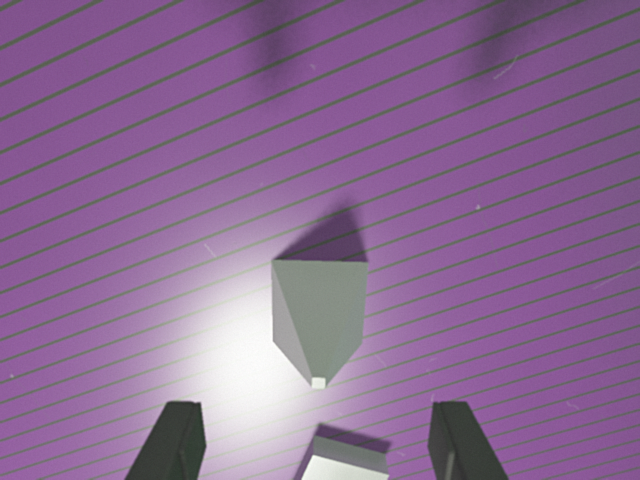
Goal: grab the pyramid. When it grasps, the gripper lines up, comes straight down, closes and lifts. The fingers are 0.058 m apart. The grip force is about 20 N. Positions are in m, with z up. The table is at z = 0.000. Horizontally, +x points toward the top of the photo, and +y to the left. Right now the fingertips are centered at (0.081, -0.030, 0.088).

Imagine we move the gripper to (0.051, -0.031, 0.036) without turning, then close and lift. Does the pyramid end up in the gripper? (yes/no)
yes
